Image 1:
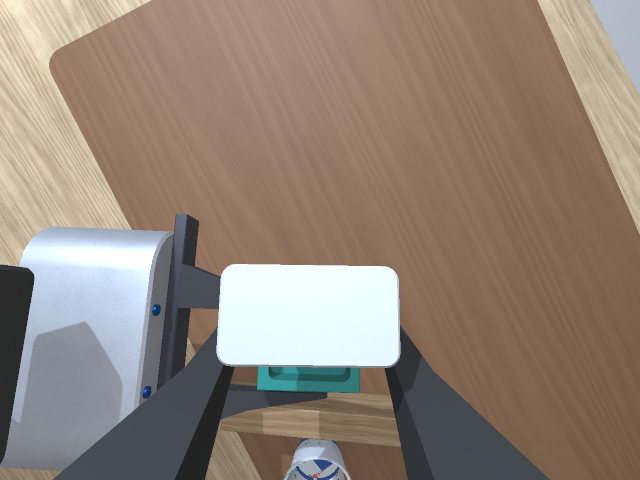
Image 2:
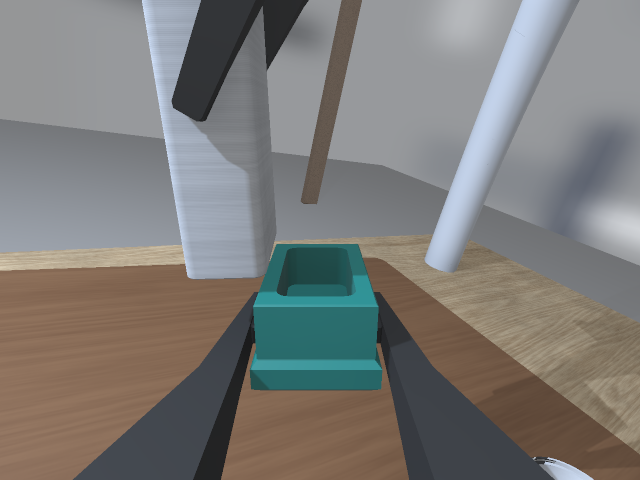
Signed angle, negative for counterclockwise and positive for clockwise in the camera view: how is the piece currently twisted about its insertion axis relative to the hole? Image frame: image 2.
-2°
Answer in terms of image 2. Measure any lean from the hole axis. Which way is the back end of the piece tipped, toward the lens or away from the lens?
Toward the lens
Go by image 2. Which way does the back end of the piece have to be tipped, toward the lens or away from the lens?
Away from the lens
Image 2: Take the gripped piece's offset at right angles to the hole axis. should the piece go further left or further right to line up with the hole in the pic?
further right
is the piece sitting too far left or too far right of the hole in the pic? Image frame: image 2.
too far left
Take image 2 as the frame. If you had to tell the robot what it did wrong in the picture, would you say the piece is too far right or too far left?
I'd say it's too far left.
